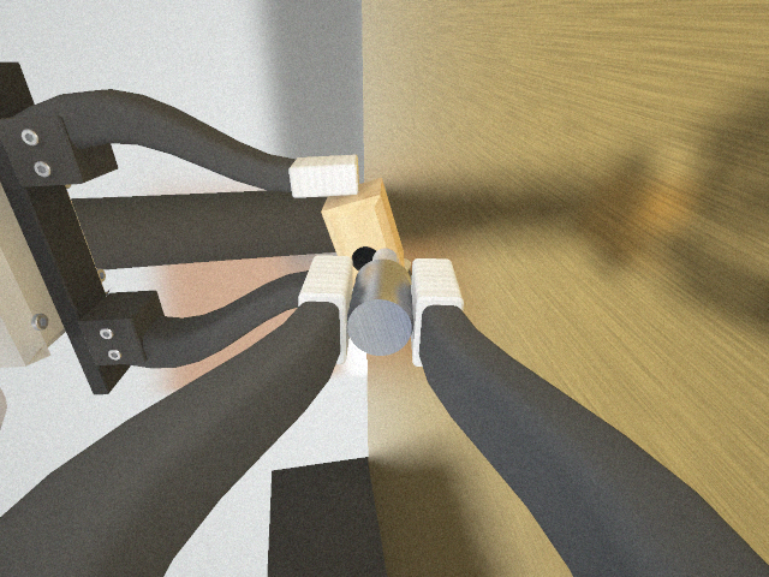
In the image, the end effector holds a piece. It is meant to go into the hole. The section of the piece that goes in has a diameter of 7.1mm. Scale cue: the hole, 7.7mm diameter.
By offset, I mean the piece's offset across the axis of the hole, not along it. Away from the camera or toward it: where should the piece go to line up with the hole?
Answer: Away from it
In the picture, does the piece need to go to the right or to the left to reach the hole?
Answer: It needs to go to the left.
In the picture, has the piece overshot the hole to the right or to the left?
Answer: It has overshot to the right.
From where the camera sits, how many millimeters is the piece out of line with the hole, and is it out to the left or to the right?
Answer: 5 mm, to the right
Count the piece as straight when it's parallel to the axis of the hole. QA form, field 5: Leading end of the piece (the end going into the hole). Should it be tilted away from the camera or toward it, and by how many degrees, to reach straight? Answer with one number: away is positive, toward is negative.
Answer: -3.5°
